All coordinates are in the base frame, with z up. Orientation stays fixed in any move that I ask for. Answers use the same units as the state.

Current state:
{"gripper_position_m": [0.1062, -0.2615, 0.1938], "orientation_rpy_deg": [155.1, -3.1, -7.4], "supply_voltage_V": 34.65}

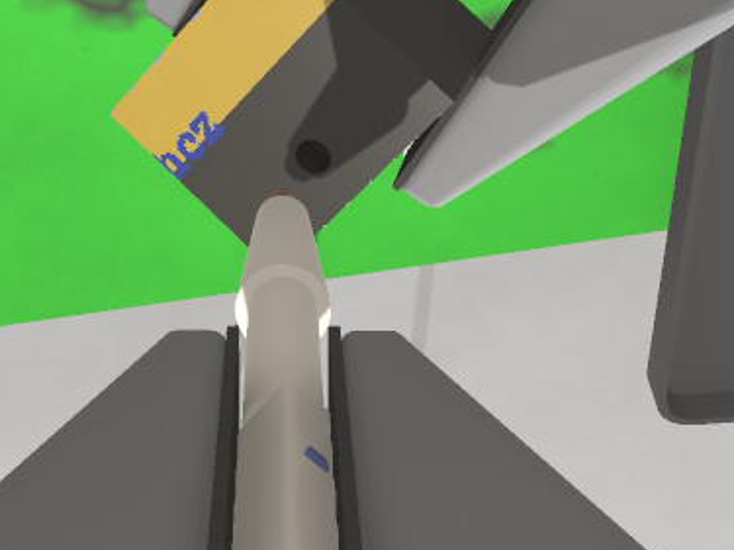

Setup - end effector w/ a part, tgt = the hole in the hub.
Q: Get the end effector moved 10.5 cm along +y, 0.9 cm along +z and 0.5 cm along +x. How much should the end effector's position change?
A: [0.0050, 0.1050, 0.0090]
